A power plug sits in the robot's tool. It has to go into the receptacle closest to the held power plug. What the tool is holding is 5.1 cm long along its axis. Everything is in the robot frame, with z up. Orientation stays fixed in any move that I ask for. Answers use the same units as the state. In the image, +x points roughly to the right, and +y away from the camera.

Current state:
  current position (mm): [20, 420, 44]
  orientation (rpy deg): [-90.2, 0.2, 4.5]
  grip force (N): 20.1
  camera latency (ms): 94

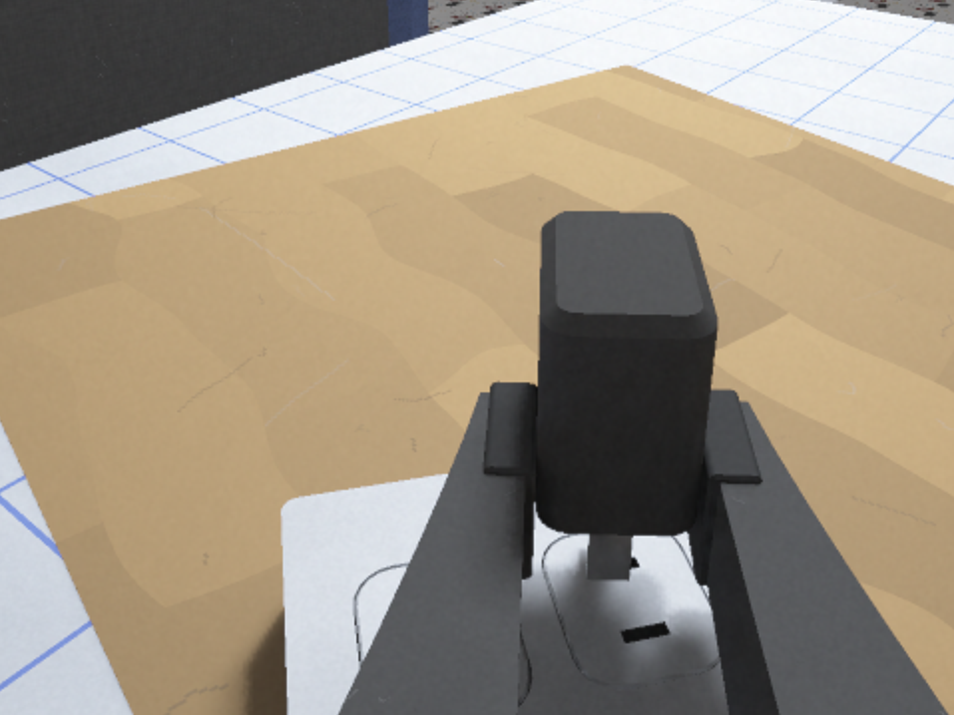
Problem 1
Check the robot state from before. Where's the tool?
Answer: [20, 420, 44]
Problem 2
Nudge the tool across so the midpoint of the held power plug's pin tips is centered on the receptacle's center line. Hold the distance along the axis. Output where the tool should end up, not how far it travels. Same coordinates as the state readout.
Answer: [24, 415, 44]
